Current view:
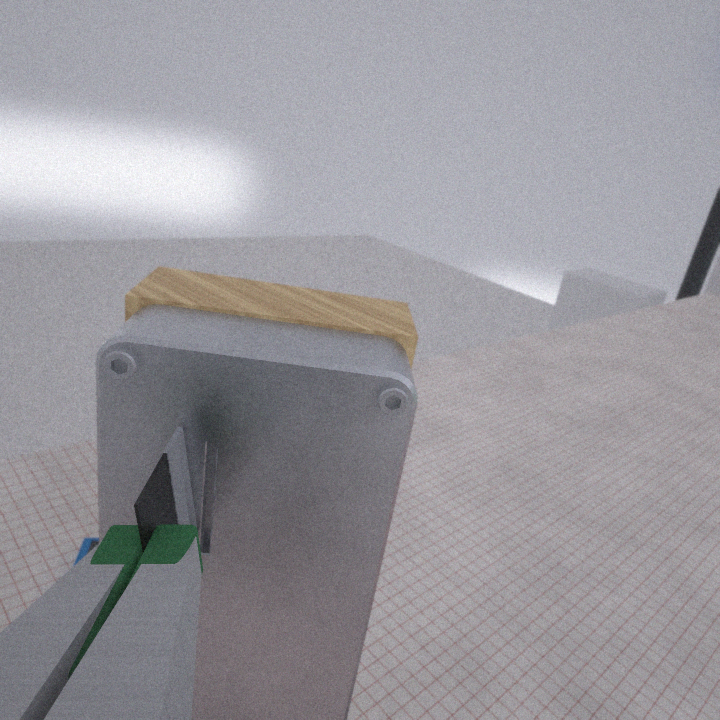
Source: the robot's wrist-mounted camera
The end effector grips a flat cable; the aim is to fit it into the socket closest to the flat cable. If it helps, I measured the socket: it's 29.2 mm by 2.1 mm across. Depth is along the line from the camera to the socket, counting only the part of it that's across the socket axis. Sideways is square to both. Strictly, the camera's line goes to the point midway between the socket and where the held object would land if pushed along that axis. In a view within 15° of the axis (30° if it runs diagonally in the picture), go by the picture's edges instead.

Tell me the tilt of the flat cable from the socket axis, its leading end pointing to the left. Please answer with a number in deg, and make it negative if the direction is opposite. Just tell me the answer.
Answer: -1.3

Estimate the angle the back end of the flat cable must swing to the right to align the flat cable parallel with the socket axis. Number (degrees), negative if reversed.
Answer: 1.3

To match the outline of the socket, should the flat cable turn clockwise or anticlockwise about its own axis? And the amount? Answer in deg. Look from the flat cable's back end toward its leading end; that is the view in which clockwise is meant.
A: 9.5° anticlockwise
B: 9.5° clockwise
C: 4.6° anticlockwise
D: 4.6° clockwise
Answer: B

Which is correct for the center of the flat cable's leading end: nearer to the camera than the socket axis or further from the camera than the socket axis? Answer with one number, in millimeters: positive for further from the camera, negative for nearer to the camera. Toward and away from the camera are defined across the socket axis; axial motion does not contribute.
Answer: -3.1

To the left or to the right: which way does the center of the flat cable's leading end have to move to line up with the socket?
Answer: right

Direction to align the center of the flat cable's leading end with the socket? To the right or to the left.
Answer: right

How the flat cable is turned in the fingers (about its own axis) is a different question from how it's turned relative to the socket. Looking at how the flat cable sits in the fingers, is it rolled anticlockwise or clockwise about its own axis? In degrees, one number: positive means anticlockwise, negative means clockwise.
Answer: 0.0

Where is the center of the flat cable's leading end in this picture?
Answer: [188, 484]

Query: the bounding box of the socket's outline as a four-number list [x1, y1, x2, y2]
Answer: [199, 442, 217, 554]

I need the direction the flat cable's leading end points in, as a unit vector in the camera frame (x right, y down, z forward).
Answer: [0.00, -0.39, 0.92]

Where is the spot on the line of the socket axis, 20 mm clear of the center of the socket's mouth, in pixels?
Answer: [184, 568]

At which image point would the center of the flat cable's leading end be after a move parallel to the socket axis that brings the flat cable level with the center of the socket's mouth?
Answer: [189, 482]

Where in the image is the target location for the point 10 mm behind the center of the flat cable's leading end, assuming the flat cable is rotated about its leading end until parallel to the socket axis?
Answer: [175, 514]

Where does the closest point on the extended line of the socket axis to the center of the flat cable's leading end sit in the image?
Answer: [207, 503]
